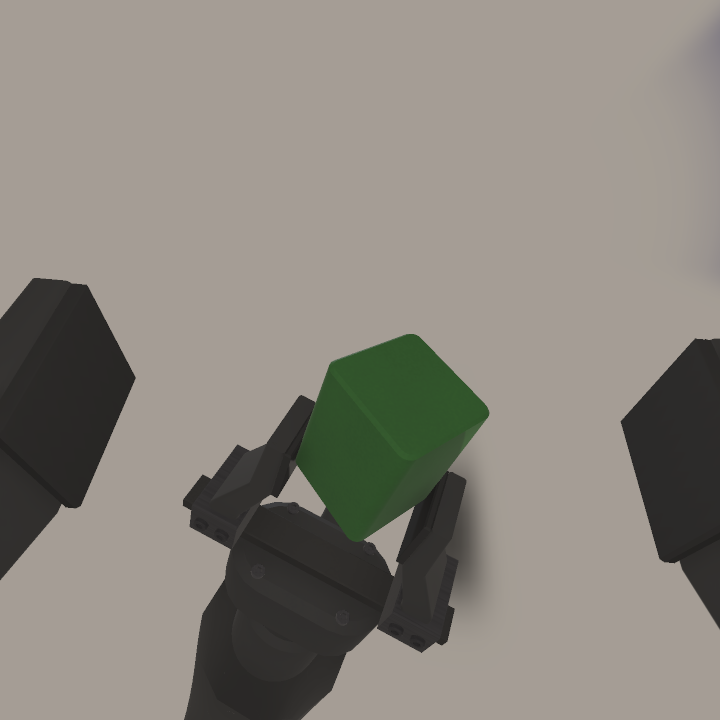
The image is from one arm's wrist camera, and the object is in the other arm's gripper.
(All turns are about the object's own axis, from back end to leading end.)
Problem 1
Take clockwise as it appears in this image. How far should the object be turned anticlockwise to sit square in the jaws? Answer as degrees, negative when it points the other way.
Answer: 30
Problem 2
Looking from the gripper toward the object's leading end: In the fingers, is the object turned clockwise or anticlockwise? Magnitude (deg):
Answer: anticlockwise, 30°
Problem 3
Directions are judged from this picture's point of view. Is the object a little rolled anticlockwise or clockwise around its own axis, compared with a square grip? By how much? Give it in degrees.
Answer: clockwise, 30°
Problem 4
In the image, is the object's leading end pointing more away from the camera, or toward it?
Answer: toward
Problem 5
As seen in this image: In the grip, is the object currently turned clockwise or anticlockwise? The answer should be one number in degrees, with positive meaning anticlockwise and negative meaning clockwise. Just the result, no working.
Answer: -30
